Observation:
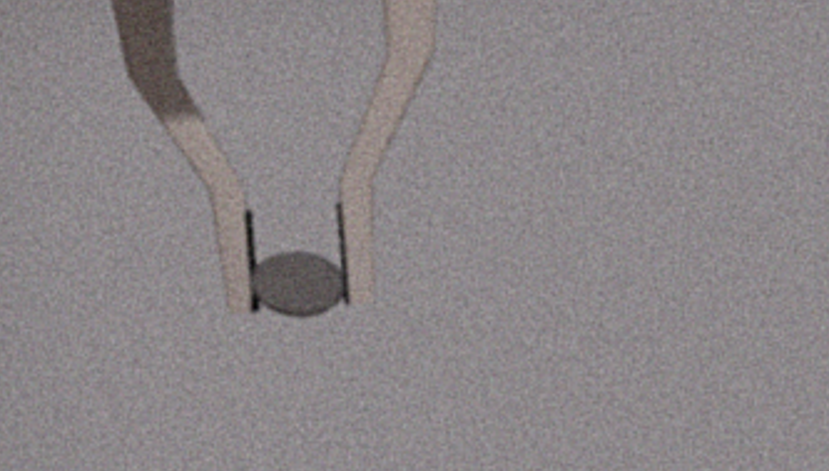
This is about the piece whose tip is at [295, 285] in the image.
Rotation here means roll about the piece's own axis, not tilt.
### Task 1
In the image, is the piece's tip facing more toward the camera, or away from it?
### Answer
toward
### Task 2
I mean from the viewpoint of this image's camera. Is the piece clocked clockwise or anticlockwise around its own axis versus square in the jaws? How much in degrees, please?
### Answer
14 degrees clockwise
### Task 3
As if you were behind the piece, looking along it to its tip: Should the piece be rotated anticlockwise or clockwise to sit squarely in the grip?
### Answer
clockwise
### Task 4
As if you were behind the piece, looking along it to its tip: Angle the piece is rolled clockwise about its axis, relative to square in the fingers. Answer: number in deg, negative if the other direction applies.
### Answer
-14
